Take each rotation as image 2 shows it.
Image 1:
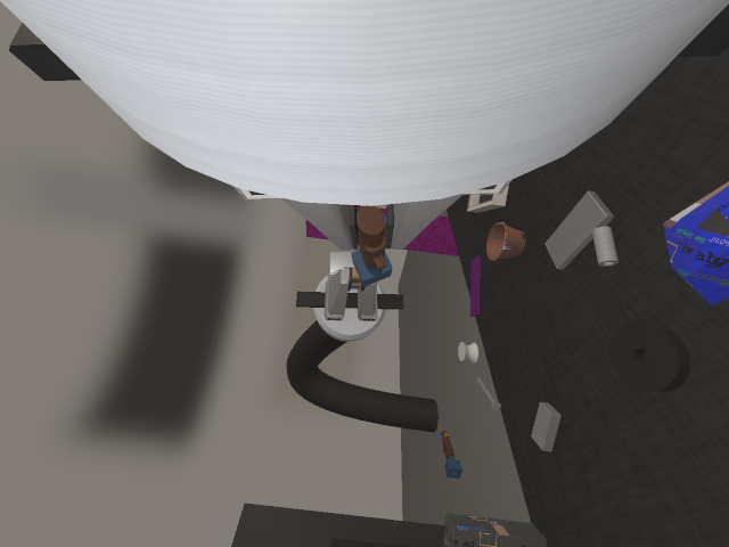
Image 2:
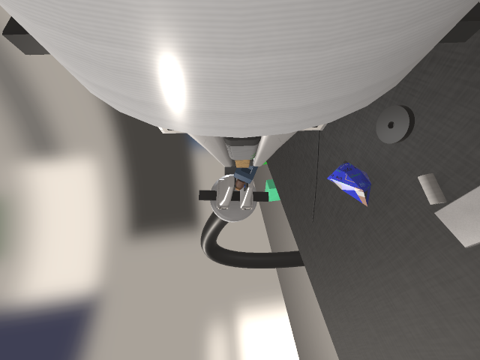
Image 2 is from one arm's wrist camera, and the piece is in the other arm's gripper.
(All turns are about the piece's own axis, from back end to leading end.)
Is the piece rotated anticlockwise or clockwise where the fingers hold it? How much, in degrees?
clockwise, 22.9 degrees

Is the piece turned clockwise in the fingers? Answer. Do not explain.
yes
